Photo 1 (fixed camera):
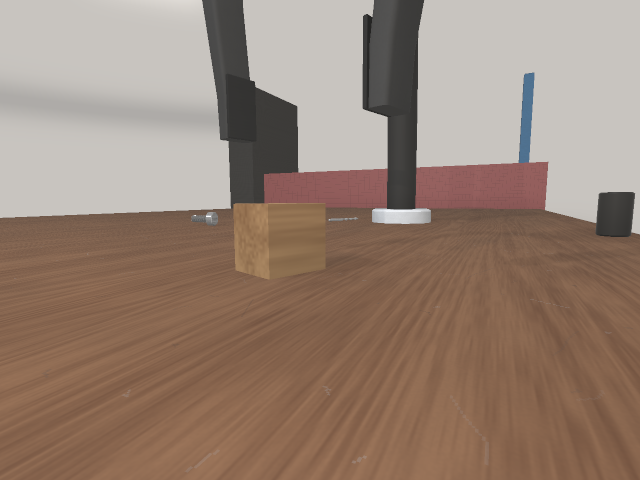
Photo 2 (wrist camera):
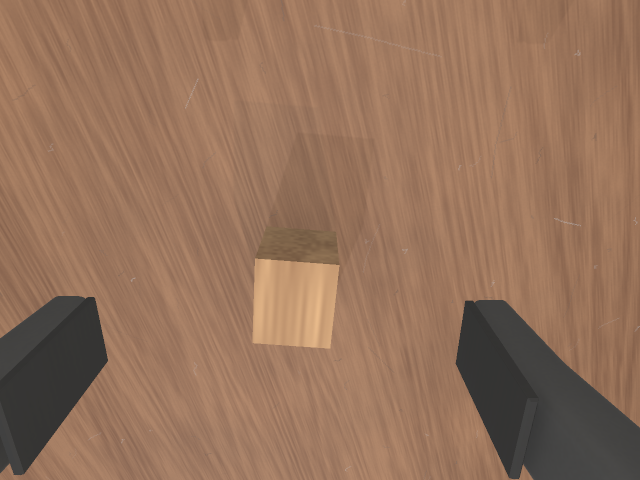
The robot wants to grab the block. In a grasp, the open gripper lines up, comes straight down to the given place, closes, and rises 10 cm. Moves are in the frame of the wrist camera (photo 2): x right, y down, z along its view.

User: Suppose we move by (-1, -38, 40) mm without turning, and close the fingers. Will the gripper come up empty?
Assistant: Yes
